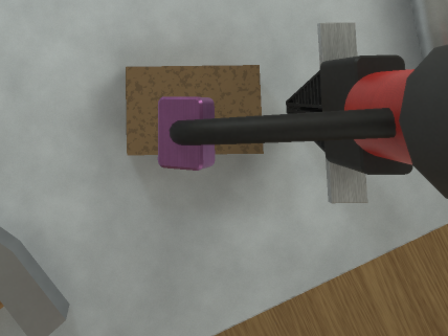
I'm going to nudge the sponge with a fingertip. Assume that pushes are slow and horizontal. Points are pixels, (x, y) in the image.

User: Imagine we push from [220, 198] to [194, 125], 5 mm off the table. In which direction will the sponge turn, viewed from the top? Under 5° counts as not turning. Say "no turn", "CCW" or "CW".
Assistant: no turn
